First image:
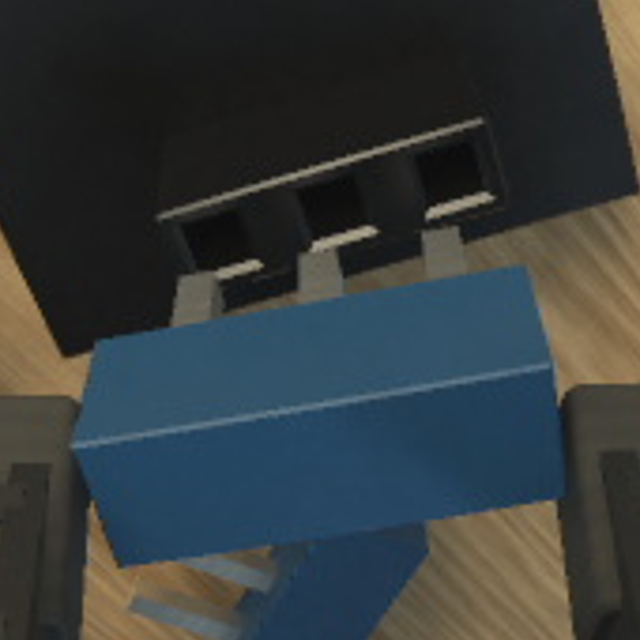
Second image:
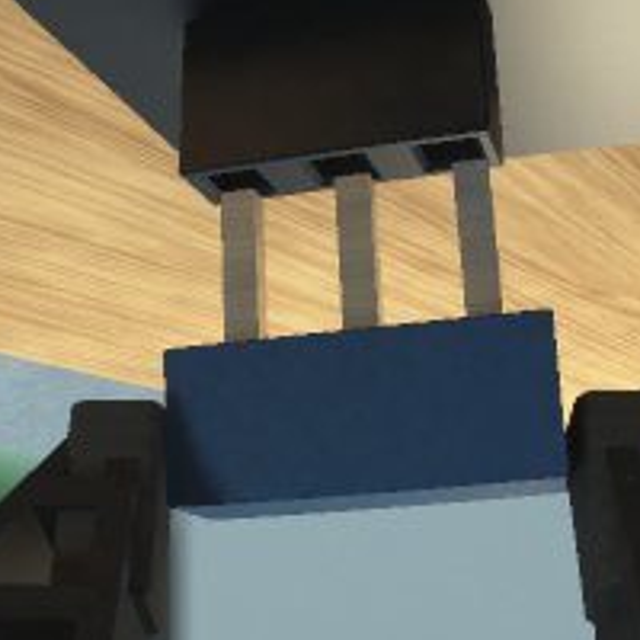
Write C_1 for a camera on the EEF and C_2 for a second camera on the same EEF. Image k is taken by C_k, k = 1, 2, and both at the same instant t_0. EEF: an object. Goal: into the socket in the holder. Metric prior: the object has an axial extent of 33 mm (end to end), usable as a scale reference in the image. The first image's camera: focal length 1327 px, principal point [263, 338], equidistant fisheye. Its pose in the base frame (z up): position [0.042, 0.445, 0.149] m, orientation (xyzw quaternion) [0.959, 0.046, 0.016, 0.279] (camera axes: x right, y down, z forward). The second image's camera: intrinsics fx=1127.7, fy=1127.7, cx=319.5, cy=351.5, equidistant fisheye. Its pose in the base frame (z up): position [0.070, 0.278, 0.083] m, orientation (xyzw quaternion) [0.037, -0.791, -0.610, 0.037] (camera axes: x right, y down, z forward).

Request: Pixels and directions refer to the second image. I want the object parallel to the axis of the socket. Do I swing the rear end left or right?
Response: left

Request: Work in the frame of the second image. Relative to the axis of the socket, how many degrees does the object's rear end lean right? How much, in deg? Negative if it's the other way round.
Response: 2

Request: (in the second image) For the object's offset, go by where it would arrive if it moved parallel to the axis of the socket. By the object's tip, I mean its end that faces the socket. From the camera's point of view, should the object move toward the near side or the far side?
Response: Toward the far side.

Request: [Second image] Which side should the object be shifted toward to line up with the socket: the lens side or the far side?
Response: the far side

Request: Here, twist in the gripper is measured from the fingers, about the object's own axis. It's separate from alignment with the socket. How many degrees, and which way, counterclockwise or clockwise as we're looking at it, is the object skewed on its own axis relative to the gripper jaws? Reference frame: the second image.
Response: 12 degrees counterclockwise

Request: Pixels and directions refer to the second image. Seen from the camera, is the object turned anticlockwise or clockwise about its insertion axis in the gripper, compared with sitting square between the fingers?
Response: Anticlockwise

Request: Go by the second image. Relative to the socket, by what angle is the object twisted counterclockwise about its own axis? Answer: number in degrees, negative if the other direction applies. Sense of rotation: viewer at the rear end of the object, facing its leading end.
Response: -6

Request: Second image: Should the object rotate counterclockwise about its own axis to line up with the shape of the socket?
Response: yes

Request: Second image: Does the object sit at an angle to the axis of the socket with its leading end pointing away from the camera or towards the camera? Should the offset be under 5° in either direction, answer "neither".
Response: neither
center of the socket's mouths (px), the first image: [333, 212]
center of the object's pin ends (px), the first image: [321, 267]
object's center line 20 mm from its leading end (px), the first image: [322, 382]
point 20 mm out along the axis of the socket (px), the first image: [345, 319]
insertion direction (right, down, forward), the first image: [0.00, -0.54, 0.84]
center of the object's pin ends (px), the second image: [354, 182]
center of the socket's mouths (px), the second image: [340, 170]
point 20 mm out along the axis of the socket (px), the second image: [344, 351]
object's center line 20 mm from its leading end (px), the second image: [366, 372]
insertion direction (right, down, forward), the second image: [-0.01, -0.97, 0.25]
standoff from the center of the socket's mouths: 3 mm
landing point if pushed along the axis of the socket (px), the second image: [354, 153]
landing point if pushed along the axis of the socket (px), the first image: [319, 251]

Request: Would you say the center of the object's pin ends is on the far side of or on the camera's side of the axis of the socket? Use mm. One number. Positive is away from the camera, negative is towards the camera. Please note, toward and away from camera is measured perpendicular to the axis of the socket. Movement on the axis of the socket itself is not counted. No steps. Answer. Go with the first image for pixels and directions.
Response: 4

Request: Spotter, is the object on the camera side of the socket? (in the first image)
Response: No
